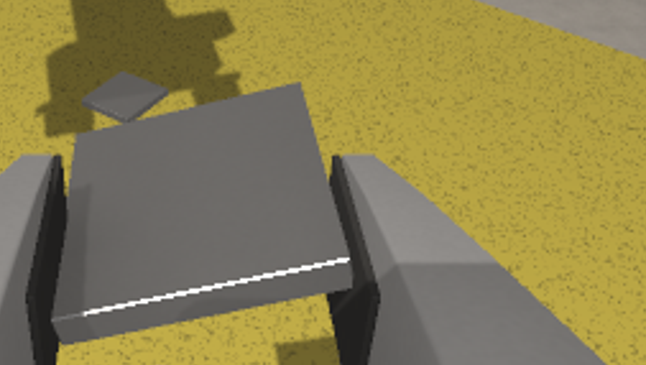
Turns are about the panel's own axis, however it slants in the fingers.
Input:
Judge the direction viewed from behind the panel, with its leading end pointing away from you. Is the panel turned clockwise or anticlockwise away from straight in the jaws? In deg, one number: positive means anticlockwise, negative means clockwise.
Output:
15
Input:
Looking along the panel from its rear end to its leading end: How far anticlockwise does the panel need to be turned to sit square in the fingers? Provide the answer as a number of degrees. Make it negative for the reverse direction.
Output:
-15
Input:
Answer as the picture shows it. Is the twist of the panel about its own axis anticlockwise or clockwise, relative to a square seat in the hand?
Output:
Anticlockwise
